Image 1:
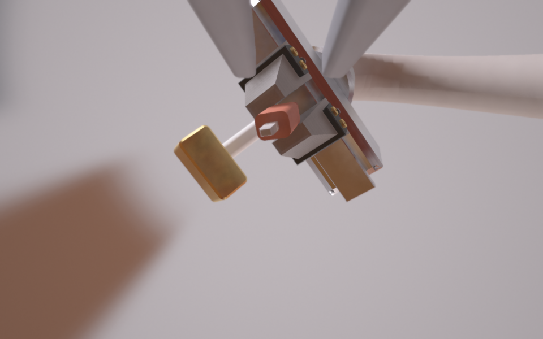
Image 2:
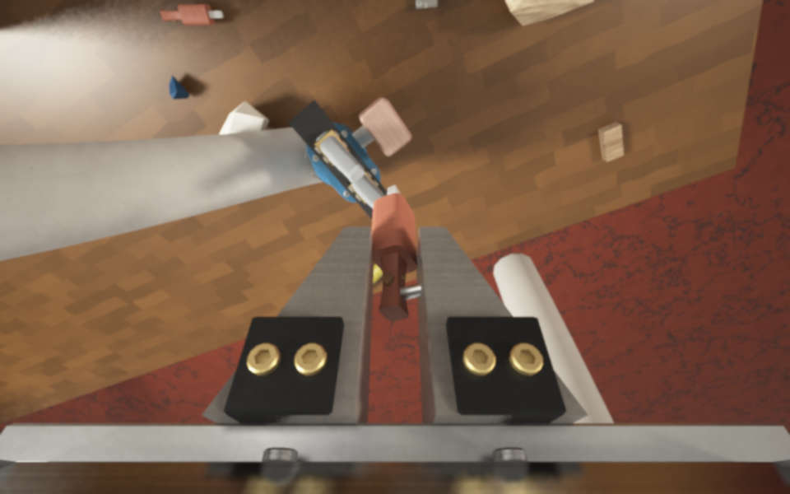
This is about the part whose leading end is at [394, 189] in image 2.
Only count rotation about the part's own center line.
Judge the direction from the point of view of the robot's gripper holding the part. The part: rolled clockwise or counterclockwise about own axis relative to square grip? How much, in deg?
26° counterclockwise

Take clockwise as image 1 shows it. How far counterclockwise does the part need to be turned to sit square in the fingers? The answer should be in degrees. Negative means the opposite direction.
26
